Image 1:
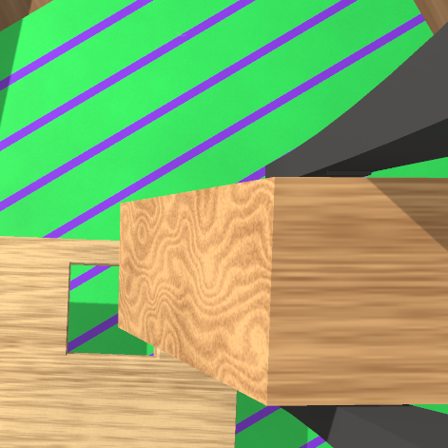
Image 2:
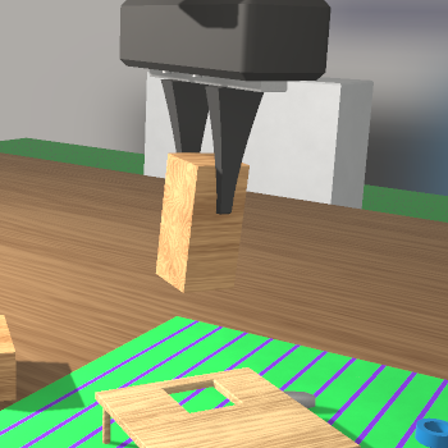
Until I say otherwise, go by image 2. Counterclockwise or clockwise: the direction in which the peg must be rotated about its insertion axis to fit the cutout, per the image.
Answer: clockwise

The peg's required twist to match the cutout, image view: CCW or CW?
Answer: CW

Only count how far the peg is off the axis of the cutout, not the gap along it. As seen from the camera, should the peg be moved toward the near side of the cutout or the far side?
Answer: near

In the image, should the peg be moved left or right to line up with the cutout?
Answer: Right

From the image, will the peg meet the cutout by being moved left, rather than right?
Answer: No

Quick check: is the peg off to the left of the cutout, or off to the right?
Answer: It's off to the left.

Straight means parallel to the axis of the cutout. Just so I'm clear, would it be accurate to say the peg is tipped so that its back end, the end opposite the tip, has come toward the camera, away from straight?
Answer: Yes

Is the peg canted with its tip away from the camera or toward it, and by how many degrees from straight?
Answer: Tip away from the camera, 2.0°

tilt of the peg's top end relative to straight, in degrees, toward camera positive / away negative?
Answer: +2.0°

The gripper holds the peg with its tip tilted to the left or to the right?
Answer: The tip is tilted to the left.
